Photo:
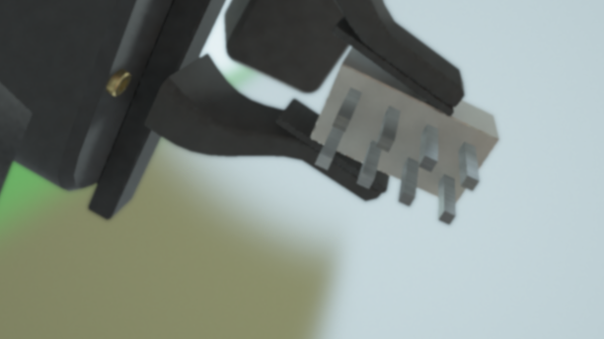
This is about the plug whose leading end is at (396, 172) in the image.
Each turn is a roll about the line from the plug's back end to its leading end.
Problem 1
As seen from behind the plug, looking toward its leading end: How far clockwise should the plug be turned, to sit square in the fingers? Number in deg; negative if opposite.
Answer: -10
